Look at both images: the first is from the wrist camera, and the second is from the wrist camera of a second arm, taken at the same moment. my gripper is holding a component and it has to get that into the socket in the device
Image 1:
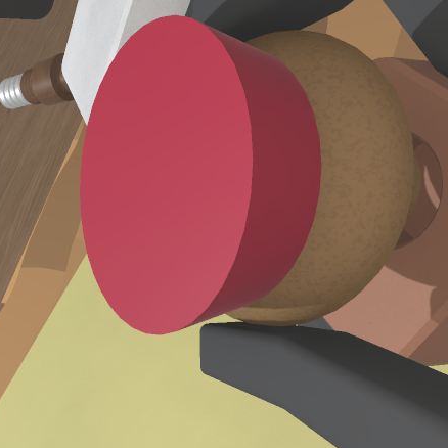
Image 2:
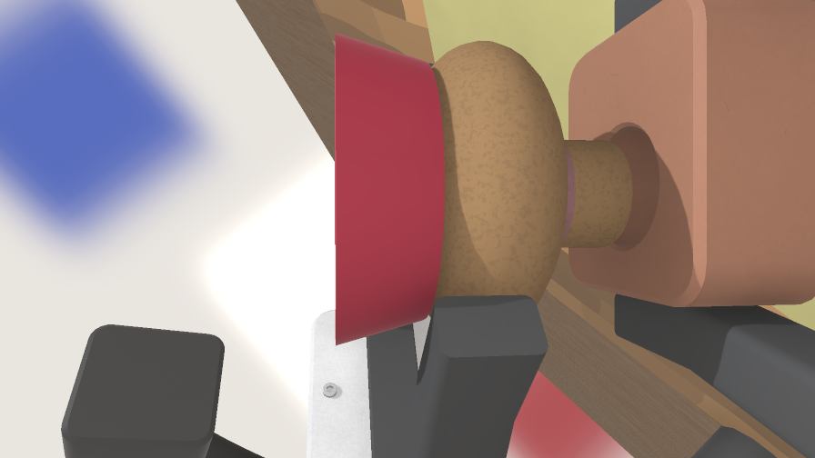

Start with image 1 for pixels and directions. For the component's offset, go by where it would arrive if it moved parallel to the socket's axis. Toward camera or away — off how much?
0.9 mm toward the camera.
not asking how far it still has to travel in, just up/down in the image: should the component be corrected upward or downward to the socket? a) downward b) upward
a
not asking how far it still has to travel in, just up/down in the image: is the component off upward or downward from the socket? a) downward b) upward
b
